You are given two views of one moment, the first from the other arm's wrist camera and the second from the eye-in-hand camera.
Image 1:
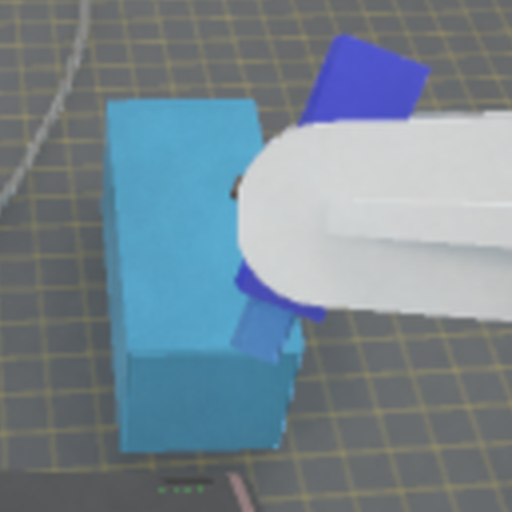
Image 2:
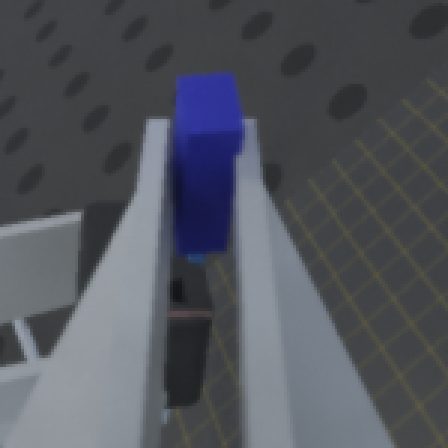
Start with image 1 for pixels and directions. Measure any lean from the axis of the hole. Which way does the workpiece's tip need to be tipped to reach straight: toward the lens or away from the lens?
Toward the lens, by 4°.
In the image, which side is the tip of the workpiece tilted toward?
Left
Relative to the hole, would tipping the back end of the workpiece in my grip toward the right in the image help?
No
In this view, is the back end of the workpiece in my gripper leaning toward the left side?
No
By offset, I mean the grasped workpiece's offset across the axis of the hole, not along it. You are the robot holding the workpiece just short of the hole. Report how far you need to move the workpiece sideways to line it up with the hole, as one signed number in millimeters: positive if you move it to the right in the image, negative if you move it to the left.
-6.2 mm
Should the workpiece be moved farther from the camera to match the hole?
No
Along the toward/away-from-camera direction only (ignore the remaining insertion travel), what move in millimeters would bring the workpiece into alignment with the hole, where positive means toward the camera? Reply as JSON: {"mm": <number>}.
{"mm": 0.7}
